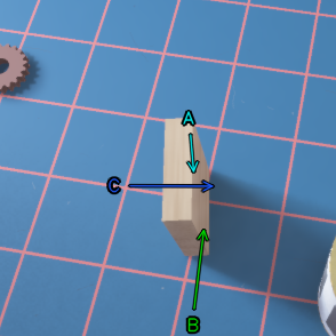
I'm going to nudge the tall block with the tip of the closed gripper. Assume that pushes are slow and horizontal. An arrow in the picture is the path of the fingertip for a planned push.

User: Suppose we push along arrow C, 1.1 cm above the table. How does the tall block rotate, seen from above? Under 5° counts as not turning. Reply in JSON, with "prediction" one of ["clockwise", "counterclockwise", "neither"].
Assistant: {"prediction": "clockwise"}
